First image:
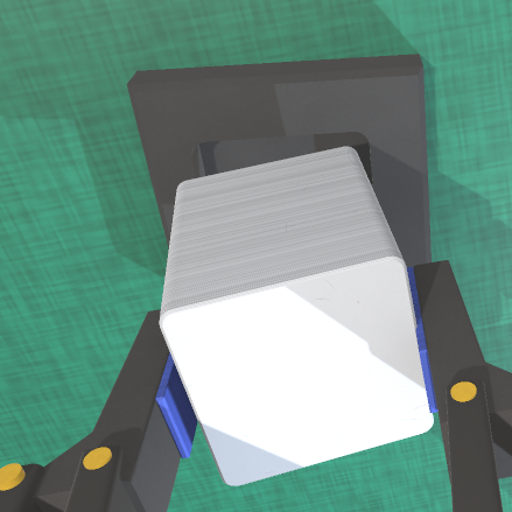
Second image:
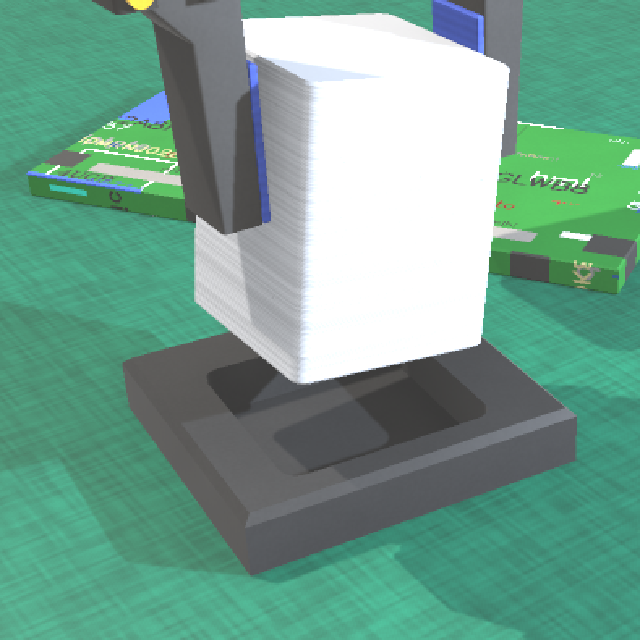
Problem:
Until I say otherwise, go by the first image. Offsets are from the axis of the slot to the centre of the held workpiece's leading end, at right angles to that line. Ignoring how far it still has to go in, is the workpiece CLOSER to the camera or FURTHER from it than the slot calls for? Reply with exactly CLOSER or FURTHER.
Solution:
CLOSER

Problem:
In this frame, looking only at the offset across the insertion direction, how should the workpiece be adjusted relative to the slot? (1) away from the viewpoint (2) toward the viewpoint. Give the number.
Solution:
1

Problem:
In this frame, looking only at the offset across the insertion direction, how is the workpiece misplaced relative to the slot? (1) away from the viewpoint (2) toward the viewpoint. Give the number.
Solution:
2

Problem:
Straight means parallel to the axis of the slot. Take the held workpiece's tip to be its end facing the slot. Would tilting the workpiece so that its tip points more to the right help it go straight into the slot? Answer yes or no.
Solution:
yes

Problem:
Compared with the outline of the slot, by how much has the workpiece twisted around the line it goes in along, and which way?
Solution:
Anticlockwise, 5.6°.

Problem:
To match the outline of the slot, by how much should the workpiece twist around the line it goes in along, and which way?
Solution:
Clockwise, 5.6°.

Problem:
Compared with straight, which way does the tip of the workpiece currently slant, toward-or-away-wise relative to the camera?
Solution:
Away from the camera
